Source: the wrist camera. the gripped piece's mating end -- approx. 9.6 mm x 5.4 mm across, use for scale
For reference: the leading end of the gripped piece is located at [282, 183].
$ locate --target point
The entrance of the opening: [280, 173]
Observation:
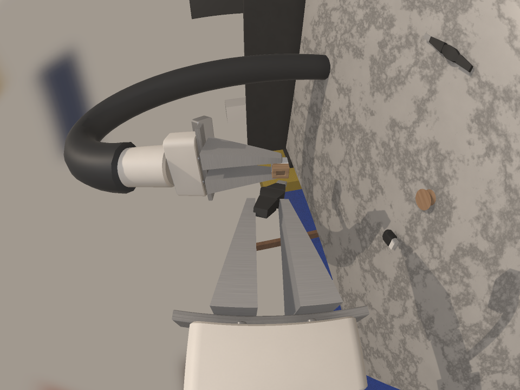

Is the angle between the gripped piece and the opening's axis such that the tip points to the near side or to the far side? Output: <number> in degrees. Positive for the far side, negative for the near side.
27

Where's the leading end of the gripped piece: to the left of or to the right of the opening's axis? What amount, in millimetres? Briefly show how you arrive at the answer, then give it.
Tip at [282, 183], opening at [280, 173]
Gap along the axis ≈ 17.7 mm
Pushed straight in, it lands at [280, 173]
Its miss has a component of 0.1 px right
Scale that way ≈ 0.87 px/mm
Offset = 0.1 / 0.87 = 0.1 mm
Final answer: 0.1 mm right

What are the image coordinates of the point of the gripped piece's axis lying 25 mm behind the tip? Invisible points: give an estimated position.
[277, 189]

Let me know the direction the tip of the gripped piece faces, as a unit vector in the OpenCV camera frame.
[0.28, -0.29, 0.92]

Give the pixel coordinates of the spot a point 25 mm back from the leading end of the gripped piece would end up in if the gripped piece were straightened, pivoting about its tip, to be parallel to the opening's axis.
[285, 198]
